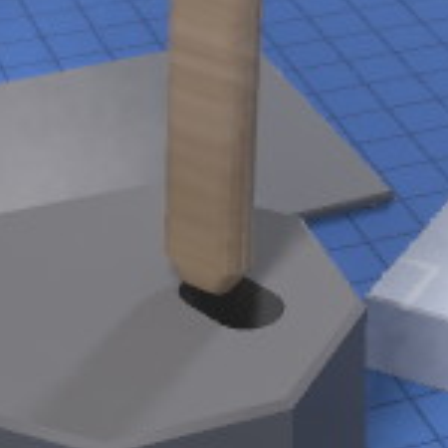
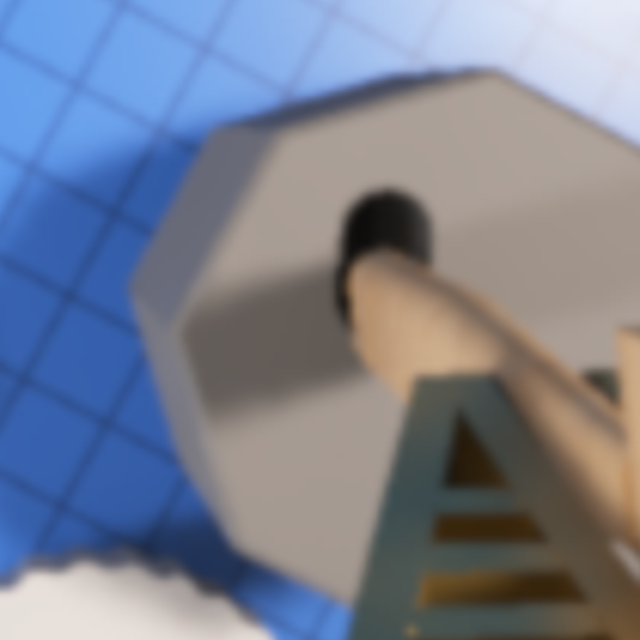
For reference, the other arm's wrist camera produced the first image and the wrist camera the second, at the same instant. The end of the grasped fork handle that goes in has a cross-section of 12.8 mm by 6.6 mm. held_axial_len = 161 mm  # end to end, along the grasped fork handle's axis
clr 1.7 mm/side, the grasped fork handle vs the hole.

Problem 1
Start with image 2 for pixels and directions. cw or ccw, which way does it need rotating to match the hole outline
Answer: cw
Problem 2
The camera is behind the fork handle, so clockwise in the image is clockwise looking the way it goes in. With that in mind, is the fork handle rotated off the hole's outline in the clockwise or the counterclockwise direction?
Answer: It's rotated off in the counterclockwise direction.
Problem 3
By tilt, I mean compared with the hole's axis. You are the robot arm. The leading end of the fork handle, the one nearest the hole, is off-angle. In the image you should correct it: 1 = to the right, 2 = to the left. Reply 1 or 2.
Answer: 2
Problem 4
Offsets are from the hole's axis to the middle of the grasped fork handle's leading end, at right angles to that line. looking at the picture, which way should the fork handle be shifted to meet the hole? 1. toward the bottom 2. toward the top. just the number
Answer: 2
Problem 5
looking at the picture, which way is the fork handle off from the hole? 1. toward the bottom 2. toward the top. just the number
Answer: 1
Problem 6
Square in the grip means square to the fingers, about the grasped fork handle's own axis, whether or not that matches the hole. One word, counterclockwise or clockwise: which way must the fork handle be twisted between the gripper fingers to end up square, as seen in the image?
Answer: clockwise
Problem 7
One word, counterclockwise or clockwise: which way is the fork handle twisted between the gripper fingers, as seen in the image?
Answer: counterclockwise
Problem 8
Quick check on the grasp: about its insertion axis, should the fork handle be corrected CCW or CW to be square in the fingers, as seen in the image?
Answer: CW
